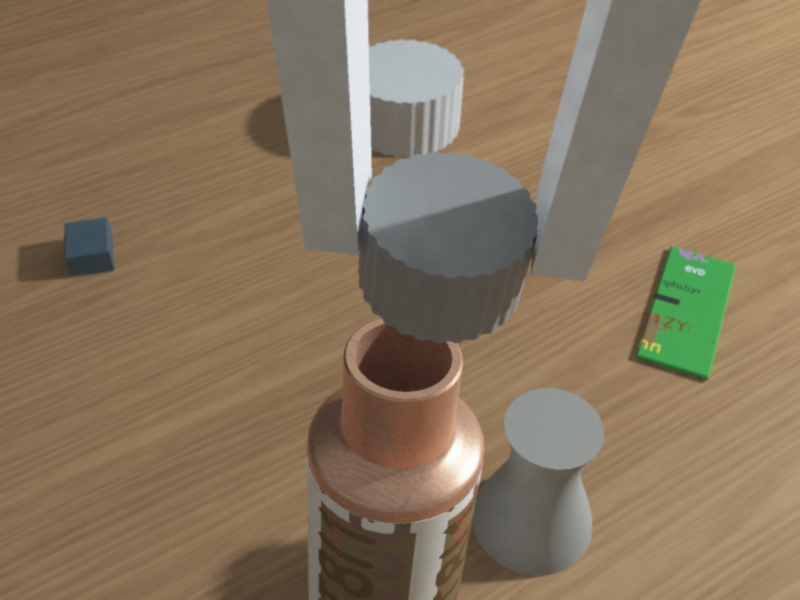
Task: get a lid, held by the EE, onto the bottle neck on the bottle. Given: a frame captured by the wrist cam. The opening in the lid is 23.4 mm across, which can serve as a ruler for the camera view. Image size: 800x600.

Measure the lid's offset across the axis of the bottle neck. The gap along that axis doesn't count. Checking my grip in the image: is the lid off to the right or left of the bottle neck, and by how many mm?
Right, 5.0 mm
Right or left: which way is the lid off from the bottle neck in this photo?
It's off to the right.
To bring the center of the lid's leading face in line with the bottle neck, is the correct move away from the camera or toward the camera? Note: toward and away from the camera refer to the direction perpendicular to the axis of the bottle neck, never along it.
Away
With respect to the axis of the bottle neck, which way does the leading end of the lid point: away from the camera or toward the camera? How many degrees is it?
Away, 8.2°
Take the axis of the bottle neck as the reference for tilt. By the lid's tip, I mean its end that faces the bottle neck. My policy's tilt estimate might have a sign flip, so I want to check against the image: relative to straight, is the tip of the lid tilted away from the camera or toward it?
The tip is tilted away from the camera.
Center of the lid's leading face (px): [439, 278]
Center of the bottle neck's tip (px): [403, 355]
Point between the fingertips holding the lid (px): [448, 227]
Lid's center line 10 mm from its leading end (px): [446, 237]
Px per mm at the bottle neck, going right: 5.4
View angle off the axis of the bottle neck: 44.8°
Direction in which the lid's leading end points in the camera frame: [-0.08, 0.64, 0.77]
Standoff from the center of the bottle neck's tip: 21.6 mm
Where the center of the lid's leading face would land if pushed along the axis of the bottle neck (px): [429, 367]
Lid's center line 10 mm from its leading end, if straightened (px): [445, 230]
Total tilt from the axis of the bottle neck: 8.4°
